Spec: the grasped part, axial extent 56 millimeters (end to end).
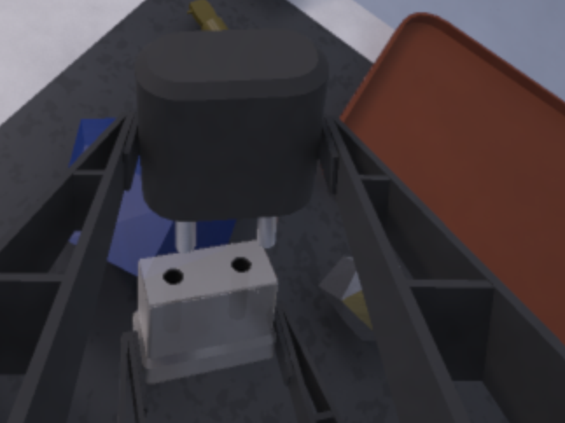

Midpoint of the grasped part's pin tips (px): (225, 244)
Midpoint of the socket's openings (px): (207, 270)
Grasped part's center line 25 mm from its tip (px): (228, 168)
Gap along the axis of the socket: 25 mm
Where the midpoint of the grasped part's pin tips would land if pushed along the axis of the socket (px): (220, 320)
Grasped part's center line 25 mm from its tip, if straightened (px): (232, 158)
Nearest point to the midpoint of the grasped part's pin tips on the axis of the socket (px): (212, 197)
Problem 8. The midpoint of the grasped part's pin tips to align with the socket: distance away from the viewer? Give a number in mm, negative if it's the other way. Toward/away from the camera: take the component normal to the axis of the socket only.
16
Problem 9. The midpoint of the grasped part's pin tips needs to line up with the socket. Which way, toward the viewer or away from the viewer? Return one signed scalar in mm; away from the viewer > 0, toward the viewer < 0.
16
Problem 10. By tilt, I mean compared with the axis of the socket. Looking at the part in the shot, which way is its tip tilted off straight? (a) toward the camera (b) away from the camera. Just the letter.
b
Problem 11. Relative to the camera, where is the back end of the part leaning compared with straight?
Toward the camera
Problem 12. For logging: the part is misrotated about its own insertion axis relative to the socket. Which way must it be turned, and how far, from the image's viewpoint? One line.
counterclockwise 10 degrees
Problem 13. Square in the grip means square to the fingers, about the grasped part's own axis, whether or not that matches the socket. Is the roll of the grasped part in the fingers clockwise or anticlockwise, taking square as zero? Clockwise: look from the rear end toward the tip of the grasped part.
Anticlockwise
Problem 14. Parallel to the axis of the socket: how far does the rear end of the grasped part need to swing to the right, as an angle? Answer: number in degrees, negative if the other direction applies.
2
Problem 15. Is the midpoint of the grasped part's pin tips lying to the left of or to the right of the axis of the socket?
Right
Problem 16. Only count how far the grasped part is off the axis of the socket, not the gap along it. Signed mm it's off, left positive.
-4 mm
